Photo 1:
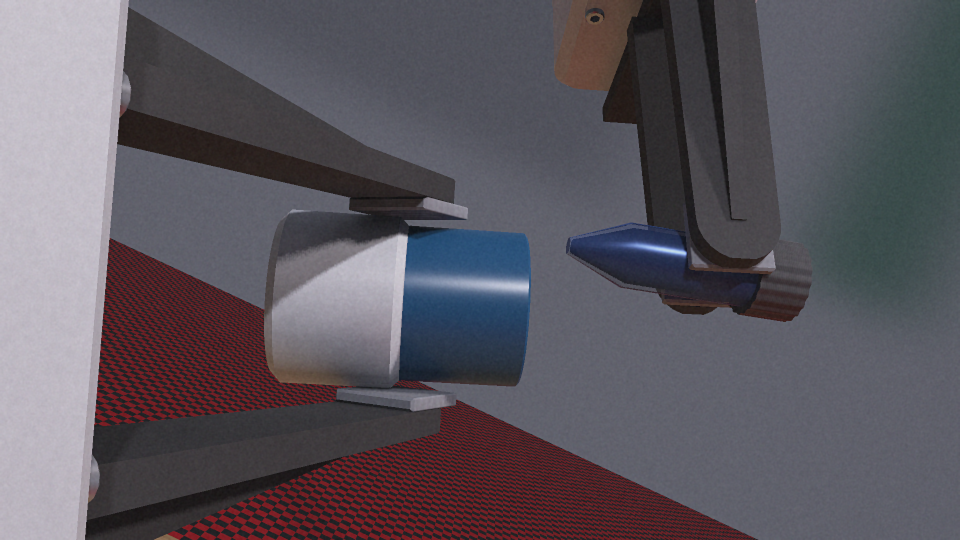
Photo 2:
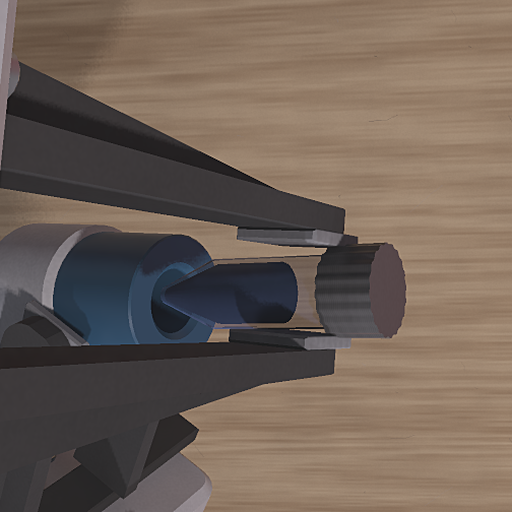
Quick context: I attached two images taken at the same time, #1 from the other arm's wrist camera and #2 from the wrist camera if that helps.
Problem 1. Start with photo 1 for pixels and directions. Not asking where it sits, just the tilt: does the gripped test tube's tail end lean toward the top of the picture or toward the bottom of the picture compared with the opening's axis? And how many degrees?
Down, 5.3°

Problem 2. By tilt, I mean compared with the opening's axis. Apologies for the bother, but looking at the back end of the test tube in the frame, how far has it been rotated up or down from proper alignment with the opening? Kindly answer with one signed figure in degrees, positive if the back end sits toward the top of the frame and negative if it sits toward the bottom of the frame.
-5.3°

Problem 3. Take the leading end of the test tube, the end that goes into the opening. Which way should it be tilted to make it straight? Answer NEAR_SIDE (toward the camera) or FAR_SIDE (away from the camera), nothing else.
FAR_SIDE

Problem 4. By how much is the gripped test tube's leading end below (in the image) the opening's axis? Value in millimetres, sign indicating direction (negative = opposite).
-13.0

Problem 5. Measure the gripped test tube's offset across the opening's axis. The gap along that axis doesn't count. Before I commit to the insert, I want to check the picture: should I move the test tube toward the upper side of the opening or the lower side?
Move it toward the lower side in the picture.

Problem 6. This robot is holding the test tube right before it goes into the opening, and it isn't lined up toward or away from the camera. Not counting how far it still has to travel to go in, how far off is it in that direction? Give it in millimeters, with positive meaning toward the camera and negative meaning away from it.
-7.4 mm

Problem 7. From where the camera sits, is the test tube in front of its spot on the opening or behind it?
behind
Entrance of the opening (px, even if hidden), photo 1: [520, 309]
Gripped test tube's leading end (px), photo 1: [568, 245]
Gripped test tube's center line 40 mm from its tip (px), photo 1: [757, 276]
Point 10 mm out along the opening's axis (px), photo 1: [572, 312]
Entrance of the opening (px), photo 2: [178, 301]
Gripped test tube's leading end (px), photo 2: [165, 295]
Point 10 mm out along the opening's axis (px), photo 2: [215, 304]
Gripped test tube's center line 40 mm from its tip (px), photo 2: [350, 291]
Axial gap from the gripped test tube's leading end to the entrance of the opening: 9.7 mm
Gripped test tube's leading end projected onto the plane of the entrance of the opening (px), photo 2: [129, 292]
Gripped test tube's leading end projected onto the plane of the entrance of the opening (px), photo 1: [519, 242]

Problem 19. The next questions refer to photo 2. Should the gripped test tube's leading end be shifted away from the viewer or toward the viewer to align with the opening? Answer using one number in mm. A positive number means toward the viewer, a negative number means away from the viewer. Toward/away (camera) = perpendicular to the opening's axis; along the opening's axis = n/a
-14.9

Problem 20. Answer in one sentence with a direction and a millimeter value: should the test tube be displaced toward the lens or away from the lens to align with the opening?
It should be displaced 14.9 mm away from the lens.

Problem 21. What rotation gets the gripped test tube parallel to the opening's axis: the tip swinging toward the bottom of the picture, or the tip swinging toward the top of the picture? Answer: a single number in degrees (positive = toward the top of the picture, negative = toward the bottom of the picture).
4.7

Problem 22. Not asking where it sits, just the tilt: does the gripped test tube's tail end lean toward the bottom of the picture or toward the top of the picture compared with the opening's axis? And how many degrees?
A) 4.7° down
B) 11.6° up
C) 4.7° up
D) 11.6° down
C
